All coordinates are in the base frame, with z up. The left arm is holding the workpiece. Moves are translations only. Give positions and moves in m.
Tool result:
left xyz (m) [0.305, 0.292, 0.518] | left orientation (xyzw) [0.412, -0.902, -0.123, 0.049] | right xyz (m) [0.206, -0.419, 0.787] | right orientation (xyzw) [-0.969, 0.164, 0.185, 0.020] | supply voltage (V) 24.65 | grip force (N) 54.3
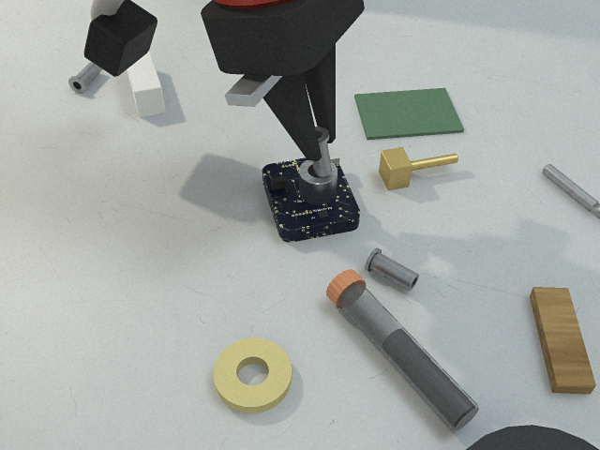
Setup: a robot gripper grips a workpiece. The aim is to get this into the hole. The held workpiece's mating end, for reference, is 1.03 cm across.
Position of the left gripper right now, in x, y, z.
[0.305, 0.292, 0.518]
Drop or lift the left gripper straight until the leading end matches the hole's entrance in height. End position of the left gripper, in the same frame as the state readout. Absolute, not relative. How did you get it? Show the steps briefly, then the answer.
Now at [0.305, 0.292, 0.518]
Move by [0.000, 0.000, -0.001]
x: 0.305 + 0.000 = 0.305
y: 0.292 + 0.000 = 0.292
z: 0.518 - 0.001 = 0.517
Answer: [0.305, 0.292, 0.517]
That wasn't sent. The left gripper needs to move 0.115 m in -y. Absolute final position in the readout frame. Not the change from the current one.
[0.305, 0.177, 0.518]
